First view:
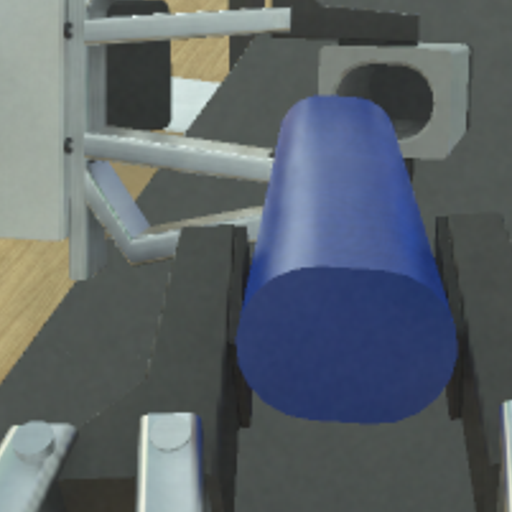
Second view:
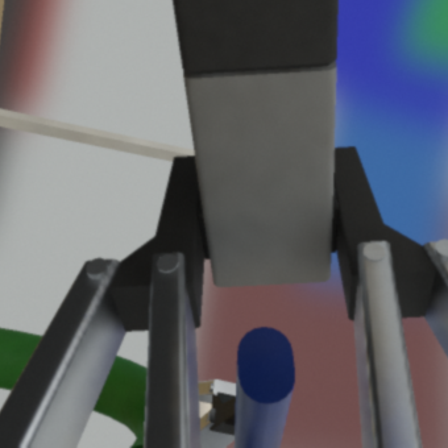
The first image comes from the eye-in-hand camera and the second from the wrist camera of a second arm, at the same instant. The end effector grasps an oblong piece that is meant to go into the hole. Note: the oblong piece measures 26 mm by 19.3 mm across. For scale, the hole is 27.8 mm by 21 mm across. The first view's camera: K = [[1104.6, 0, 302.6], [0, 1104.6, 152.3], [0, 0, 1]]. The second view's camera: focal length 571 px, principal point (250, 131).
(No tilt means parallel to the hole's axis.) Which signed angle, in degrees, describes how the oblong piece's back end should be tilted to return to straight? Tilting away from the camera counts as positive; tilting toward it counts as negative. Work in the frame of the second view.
-12°
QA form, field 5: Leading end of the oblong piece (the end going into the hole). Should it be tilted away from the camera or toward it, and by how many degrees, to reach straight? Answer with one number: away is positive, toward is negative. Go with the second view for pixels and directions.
12°
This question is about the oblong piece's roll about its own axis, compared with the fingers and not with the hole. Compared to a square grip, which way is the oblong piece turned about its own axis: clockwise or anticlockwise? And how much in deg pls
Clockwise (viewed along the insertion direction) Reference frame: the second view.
clockwise, 6 degrees
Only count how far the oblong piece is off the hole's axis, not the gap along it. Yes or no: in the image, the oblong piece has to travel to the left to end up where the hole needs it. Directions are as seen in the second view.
No
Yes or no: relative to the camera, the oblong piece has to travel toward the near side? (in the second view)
No
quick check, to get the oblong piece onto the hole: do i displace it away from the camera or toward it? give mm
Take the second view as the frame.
away from the camera, 1.2 mm
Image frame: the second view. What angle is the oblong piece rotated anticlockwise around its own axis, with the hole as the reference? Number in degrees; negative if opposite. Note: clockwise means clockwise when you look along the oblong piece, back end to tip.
-3
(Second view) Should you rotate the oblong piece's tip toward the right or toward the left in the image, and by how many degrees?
Toward the left, 5°
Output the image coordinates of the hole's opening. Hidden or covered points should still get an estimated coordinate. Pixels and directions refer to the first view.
(383, 102)
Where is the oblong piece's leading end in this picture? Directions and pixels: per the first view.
(336, 138)
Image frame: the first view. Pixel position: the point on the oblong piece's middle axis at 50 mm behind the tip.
(339, 193)
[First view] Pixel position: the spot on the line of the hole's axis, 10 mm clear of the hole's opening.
(377, 105)
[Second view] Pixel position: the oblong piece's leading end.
(265, 363)
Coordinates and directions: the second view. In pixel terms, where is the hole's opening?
(269, 232)
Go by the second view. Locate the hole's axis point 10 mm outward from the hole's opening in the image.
(270, 257)
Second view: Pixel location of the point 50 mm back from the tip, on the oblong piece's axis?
(259, 412)
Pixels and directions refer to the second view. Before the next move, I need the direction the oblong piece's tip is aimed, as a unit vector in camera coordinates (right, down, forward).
[0.03, -0.69, -0.72]
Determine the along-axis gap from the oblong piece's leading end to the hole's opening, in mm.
60.2 mm
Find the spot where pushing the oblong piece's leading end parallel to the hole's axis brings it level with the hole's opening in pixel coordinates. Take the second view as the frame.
(256, 236)
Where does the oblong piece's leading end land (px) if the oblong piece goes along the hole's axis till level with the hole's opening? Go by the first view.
(378, 115)
